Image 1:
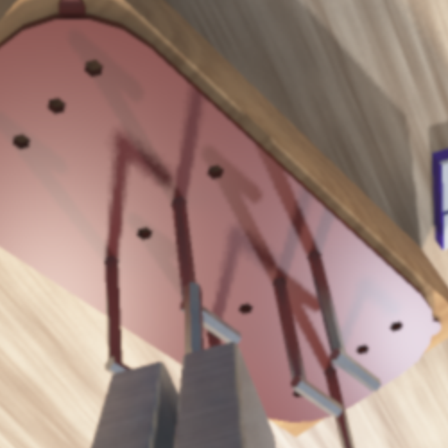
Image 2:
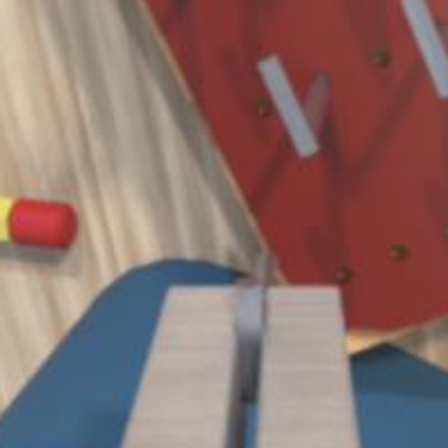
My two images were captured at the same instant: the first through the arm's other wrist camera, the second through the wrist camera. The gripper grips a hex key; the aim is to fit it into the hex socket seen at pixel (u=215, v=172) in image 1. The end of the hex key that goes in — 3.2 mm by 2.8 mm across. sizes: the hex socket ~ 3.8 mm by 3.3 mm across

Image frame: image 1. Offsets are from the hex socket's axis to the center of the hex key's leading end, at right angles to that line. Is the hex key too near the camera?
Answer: Yes
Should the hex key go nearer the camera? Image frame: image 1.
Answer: No
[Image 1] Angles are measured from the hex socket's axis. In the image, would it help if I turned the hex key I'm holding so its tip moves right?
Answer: No
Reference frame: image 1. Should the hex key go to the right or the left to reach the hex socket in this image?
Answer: The right
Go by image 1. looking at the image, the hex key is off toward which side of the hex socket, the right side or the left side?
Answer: the left side
